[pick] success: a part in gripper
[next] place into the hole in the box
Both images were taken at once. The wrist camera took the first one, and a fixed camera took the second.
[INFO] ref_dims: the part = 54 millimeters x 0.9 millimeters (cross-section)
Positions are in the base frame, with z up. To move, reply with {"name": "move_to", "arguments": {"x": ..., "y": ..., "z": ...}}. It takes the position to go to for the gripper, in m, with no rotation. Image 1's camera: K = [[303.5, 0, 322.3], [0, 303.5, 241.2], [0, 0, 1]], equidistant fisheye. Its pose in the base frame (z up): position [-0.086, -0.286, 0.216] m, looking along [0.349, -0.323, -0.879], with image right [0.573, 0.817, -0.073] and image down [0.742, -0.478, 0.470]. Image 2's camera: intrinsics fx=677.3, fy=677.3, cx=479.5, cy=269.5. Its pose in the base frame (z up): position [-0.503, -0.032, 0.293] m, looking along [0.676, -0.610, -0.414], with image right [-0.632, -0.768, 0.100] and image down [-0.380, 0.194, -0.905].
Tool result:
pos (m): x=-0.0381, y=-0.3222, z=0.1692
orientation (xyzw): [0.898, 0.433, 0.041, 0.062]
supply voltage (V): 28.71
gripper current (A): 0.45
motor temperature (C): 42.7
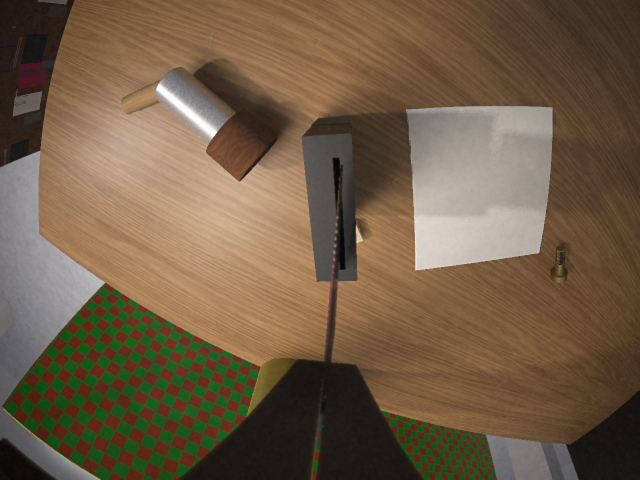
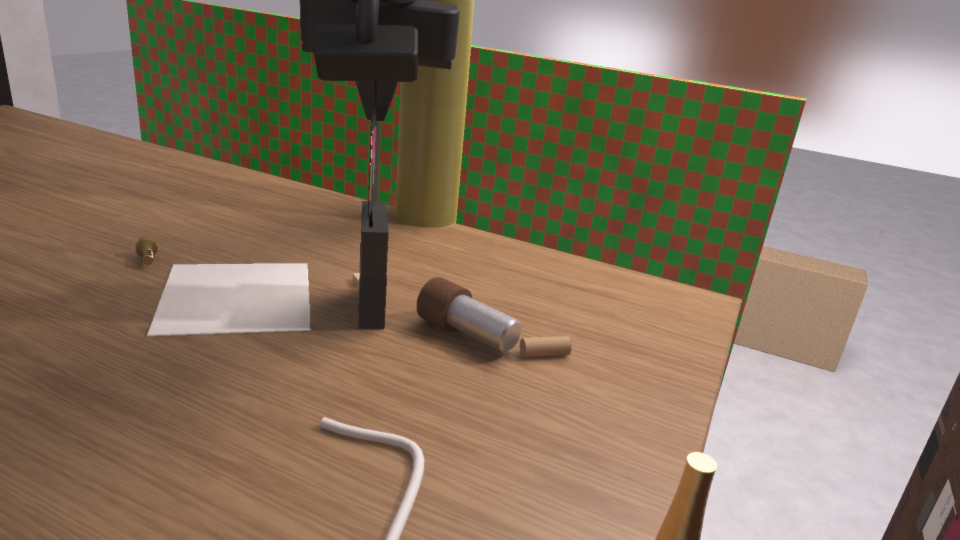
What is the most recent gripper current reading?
0.45 A

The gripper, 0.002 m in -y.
{"name": "move_to", "arguments": {"x": -0.0381, "y": -0.3242, "z": 0.1692}}
